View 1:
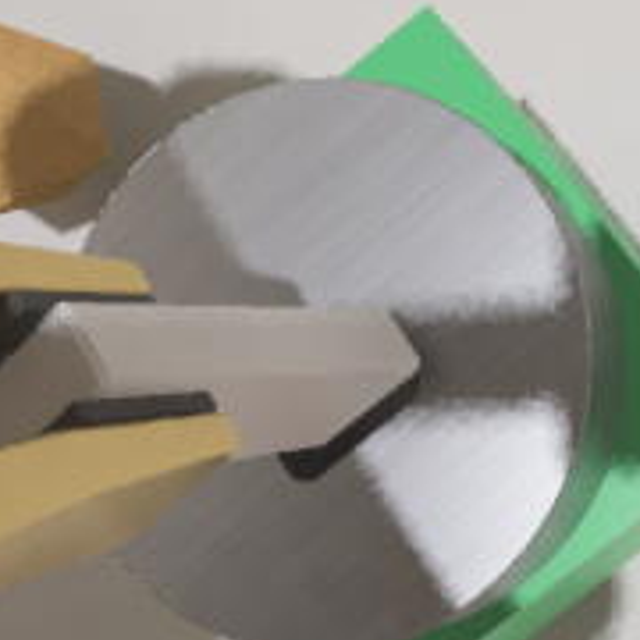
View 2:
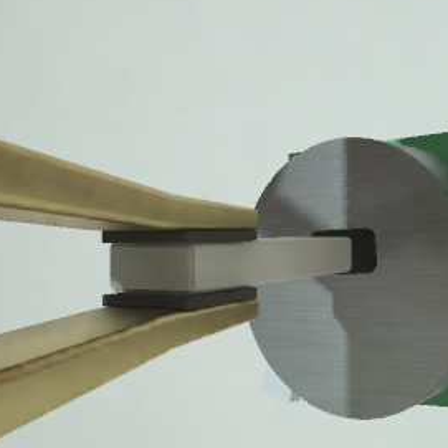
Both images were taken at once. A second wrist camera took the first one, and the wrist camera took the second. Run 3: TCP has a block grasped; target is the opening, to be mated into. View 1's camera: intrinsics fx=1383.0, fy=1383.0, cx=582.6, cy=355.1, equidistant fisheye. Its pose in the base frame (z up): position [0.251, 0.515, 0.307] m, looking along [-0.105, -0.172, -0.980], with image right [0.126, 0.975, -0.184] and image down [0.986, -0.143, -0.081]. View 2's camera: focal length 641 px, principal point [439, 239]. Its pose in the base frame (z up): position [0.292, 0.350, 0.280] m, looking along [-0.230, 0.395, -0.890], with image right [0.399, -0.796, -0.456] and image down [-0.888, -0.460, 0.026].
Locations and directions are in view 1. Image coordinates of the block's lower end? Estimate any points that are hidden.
[352, 378]

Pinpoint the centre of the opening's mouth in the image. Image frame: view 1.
[337, 403]

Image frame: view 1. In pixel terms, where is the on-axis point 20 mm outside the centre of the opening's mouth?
[281, 395]

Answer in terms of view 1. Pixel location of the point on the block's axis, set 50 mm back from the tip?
[137, 394]

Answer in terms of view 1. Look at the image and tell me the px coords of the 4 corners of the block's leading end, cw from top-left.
[290, 392], [385, 314], [417, 363], [320, 440]

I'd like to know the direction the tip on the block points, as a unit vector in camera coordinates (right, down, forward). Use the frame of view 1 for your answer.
[0.31, -0.02, 0.95]

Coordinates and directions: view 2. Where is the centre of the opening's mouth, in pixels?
[342, 251]

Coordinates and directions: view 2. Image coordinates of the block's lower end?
[321, 254]

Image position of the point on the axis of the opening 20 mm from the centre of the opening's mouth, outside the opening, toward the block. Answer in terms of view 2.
[298, 254]

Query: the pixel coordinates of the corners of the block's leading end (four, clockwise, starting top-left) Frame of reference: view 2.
[293, 240], [349, 240], [350, 268], [293, 267]

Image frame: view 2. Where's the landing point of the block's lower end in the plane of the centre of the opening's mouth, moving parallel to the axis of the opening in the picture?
[329, 253]

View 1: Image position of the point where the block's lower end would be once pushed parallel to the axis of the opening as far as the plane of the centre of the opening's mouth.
[361, 380]

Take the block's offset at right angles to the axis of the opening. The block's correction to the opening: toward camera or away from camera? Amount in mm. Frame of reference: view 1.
Away from camera, 3.1 mm.

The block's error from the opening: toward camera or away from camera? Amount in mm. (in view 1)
Toward camera, 3.1 mm.

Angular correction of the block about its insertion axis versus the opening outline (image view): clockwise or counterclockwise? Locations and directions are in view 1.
counterclockwise

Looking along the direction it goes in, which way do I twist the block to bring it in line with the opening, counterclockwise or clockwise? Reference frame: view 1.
Twist it 3° counterclockwise.

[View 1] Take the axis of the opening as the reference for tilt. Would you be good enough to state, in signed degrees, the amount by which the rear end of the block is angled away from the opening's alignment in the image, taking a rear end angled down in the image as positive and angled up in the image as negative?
+7°

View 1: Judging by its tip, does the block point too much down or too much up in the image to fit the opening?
up

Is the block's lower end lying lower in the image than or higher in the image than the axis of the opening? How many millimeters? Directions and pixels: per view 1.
Higher, 3.8 mm

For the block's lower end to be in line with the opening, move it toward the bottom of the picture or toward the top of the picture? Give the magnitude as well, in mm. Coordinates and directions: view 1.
Down, 3.8 mm

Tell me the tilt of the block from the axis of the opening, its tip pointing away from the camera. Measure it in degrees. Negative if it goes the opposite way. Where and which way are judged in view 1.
-6

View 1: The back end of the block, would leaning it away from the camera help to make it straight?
No
